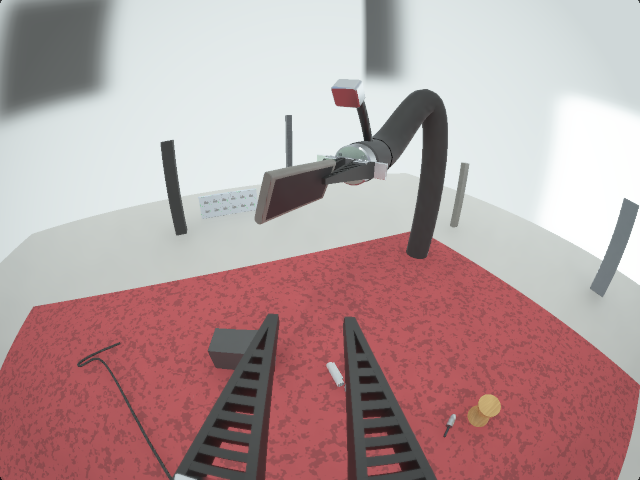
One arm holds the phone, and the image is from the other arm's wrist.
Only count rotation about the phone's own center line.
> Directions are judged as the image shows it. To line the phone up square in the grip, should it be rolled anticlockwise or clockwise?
Anticlockwise
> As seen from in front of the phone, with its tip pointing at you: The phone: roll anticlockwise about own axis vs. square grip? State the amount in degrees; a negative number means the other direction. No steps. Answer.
-19
